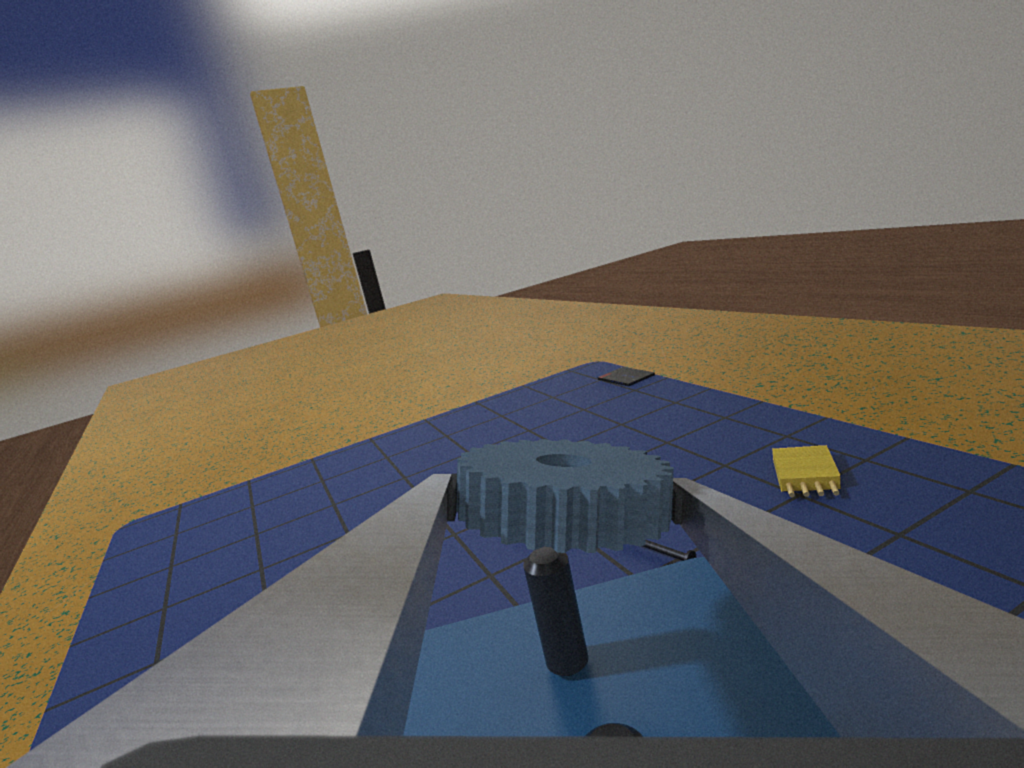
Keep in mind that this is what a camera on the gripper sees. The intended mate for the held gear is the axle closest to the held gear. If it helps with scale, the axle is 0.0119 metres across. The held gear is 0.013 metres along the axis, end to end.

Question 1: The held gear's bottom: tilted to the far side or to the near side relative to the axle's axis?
near side
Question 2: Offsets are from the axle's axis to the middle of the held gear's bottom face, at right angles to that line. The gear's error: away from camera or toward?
Toward the camera.
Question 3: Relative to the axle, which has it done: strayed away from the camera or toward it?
toward
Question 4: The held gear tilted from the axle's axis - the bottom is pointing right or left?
left
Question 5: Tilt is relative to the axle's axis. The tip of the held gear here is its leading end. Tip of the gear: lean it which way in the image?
Right
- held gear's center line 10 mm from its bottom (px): (563, 472)
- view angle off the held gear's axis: 72.1°
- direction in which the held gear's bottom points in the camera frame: [-0.02, 1.00, 0.10]
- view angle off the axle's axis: 57.5°
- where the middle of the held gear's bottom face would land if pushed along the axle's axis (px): (572, 565)
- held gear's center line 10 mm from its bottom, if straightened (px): (554, 475)
